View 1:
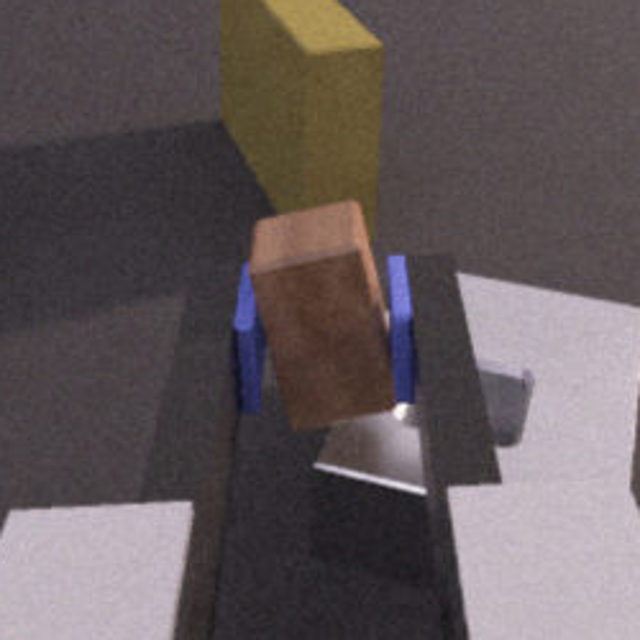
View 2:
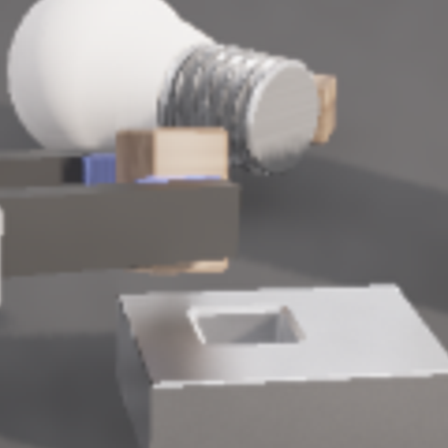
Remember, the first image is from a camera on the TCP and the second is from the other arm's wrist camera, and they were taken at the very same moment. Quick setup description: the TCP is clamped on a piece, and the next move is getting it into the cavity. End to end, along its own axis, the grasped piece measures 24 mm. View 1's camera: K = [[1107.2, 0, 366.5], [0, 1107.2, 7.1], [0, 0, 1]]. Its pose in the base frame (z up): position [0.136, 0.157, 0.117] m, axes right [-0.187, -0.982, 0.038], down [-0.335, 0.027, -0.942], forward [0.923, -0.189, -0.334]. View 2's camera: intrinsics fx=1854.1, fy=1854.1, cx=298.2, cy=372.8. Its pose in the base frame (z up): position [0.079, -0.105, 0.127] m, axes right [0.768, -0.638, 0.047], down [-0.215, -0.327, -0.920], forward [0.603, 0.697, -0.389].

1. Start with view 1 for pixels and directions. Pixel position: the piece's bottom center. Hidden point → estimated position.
(345, 392)
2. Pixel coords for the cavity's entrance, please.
(466, 395)
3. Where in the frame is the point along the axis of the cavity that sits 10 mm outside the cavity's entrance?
(471, 335)
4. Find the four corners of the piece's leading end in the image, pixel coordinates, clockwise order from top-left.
(300, 376), (389, 356), (395, 410), (297, 432)
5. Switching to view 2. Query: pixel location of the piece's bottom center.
(171, 270)
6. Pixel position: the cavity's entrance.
(246, 324)
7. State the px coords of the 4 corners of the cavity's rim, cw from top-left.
(192, 309), (282, 306), (302, 340), (209, 343)
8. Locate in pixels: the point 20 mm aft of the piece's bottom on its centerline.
(170, 151)
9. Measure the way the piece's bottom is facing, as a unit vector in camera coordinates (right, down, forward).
[0.00, 0.99, 0.13]
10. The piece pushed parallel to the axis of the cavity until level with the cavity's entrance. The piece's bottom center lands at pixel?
(170, 295)
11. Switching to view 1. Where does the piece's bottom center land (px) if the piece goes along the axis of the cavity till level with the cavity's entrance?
(344, 420)
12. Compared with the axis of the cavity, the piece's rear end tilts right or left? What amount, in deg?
Left, 15.1°
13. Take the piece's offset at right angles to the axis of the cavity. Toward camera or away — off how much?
7.1 mm toward the camera.
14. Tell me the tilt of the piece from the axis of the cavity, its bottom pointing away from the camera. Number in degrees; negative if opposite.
-4.5
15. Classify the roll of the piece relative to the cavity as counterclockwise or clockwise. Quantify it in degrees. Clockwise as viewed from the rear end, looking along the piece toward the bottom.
Counterclockwise, 18.7°
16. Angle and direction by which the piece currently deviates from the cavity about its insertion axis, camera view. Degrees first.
18.7° counterclockwise
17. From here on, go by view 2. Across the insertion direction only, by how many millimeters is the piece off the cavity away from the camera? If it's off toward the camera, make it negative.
+12.4 mm
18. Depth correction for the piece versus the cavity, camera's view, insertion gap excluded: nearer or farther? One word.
nearer
